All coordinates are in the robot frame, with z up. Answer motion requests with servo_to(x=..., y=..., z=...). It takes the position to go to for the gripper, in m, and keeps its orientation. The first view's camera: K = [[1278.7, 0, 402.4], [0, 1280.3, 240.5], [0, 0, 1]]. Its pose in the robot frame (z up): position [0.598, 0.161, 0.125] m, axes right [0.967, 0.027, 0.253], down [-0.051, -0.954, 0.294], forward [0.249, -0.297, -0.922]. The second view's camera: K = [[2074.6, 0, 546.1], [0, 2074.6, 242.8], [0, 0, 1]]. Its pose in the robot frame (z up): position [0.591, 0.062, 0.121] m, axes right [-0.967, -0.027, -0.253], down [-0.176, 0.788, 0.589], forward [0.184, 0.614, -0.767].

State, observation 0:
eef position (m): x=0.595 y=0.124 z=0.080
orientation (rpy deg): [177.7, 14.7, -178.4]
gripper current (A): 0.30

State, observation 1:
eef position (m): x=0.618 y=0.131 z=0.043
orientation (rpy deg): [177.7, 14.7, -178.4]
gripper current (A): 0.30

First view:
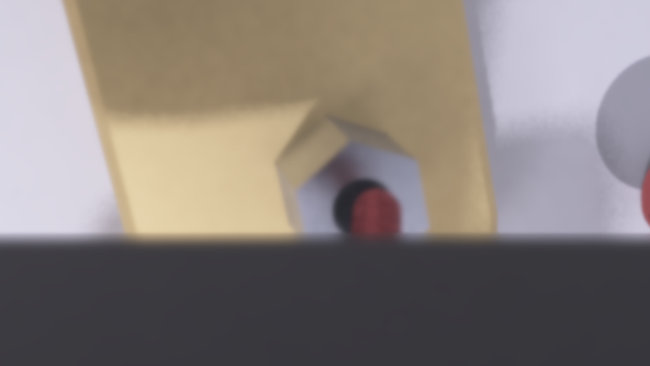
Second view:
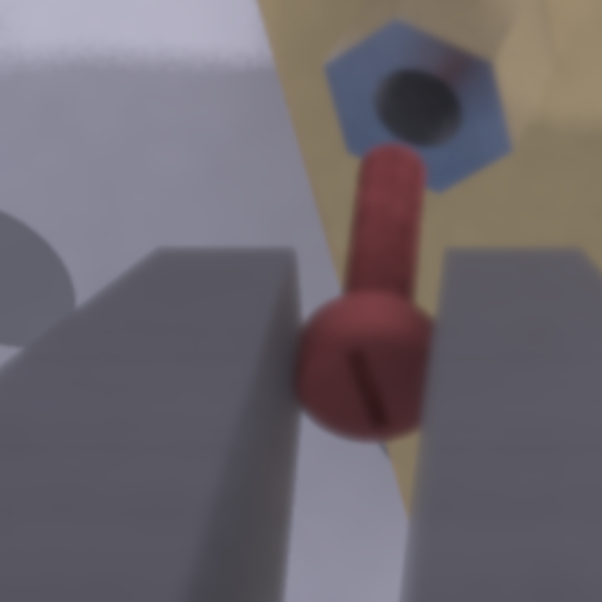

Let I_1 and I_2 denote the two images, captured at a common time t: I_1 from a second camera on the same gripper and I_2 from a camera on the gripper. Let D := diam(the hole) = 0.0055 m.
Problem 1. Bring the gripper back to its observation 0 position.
servo_to(x=0.595, y=0.124, z=0.080)
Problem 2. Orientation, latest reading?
[177.7, 14.7, -178.4]
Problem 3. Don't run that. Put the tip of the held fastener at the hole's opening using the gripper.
servo_to(x=0.618, y=0.130, z=0.038)
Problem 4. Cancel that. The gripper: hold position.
servo_to(x=0.618, y=0.131, z=0.043)
